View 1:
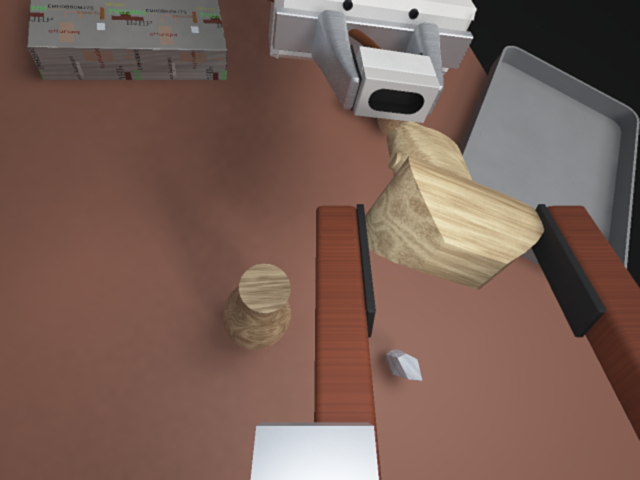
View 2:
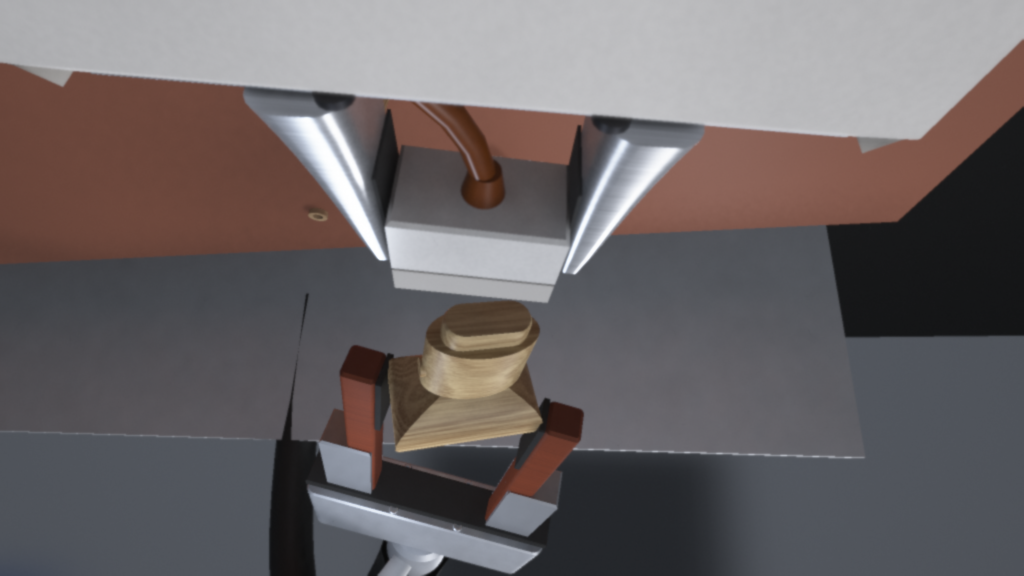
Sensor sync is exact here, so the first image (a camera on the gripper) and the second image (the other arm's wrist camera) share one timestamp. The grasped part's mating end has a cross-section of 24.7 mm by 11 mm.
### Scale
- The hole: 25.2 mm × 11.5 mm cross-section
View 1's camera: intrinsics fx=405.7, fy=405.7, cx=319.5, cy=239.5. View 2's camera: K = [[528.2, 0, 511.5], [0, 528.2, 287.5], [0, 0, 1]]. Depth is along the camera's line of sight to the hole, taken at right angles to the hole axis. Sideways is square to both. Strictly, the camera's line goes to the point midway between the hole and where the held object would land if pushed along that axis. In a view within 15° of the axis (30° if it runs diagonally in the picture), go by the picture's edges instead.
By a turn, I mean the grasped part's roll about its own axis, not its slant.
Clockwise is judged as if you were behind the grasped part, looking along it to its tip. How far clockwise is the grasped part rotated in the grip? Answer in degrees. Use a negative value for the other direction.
25
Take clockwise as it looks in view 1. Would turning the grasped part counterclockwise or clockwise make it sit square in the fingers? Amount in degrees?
Counterclockwise, 25 deg
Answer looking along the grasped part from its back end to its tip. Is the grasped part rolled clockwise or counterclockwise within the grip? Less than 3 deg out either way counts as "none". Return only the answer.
Clockwise
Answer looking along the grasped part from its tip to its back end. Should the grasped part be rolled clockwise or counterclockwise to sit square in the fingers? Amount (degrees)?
Clockwise, 25 deg
